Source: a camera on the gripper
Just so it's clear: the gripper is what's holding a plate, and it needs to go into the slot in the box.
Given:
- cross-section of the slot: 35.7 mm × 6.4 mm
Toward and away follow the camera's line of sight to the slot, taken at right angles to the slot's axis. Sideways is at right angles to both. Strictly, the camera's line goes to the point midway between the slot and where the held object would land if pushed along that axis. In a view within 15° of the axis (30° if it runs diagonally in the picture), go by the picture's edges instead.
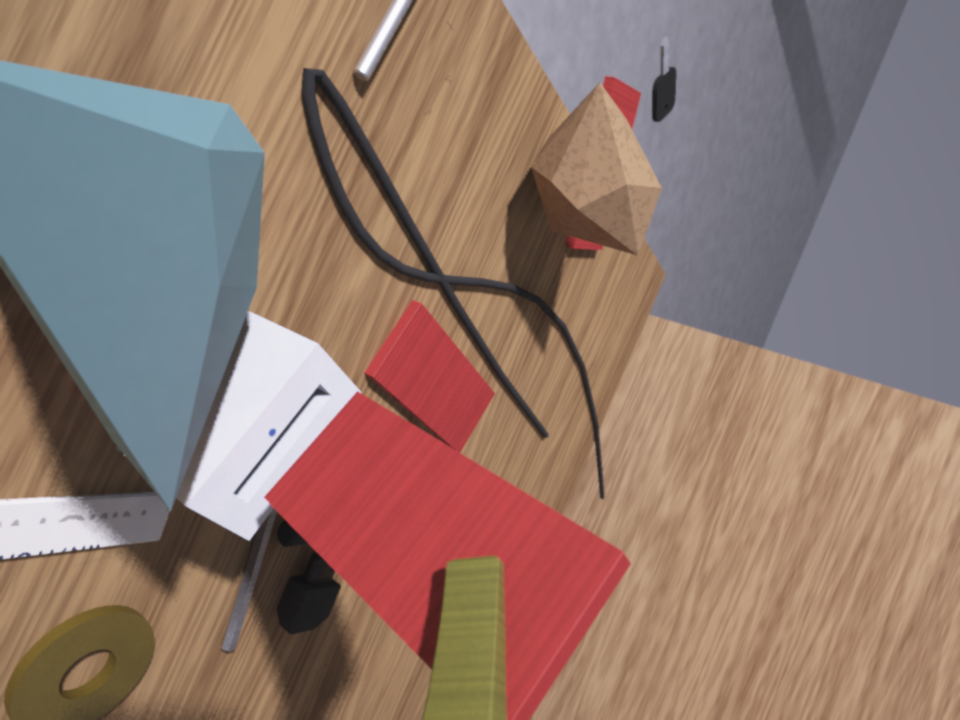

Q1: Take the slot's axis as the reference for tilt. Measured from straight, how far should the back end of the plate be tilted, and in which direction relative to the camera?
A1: 11°, away from the camera
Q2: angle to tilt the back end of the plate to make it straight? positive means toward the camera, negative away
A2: -11°
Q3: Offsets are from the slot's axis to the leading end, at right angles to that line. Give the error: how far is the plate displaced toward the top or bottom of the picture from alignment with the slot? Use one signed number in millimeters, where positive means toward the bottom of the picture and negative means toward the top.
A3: -3.2 mm
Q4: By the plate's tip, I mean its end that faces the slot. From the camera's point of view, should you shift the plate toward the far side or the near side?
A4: The far side
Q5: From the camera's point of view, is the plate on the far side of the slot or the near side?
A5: The near side
